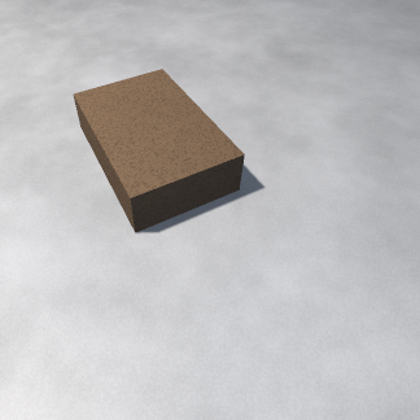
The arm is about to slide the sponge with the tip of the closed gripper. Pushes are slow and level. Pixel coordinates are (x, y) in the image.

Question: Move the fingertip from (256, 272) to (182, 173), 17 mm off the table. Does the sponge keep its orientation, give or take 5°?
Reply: Yes

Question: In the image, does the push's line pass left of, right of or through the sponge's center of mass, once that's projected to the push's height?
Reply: Through it
